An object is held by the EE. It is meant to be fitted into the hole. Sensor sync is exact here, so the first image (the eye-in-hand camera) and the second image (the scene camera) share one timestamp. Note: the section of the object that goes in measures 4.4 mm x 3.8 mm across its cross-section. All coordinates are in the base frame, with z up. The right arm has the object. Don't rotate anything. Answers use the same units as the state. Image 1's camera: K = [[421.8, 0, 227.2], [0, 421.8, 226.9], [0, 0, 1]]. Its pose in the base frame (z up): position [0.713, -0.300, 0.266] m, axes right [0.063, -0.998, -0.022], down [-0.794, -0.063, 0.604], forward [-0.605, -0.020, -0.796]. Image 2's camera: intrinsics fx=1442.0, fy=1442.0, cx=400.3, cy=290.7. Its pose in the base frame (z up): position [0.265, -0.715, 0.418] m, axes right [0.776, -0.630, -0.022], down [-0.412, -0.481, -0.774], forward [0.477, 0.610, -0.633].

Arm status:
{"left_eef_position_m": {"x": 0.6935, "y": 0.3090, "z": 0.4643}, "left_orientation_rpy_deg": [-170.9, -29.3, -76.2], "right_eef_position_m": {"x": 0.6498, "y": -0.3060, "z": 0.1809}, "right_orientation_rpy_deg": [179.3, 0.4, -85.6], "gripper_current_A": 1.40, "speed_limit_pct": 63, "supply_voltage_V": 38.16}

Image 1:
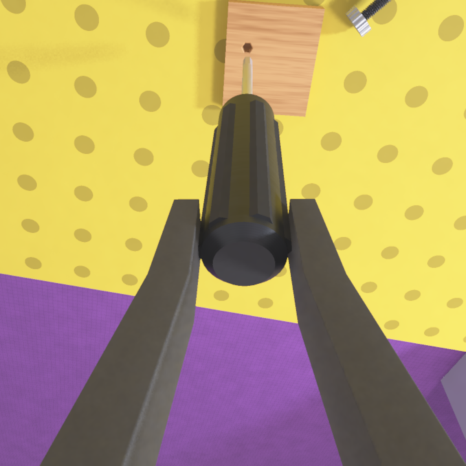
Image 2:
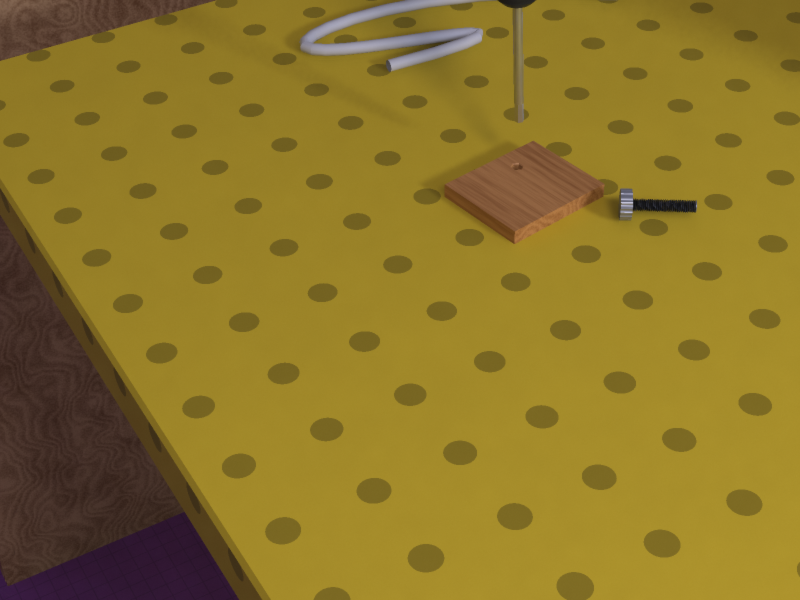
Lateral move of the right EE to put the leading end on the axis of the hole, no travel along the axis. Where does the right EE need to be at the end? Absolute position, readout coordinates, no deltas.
{"x": 0.6493, "y": -0.3062, "z": 0.1809}

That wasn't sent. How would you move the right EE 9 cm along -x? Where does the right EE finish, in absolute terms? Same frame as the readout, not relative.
{"x": 0.5598, "y": -0.3060, "z": 0.1809}
